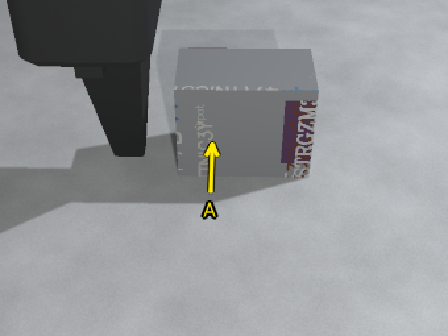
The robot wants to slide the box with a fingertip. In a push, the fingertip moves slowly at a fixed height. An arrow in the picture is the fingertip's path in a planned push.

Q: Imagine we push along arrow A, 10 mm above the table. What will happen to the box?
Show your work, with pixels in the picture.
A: The push goes from (210, 191) to (212, 144).
In the picture, it goes mostly up.
The center of mass is at (244, 112). Projected to the push's height, it's at (243, 137).
The push's line passes left of the center of mass.
Pushing up, left of the center of mass, turns it clockwise.
Answer: It slides, and turns clockwise by about 30° (seen from above).
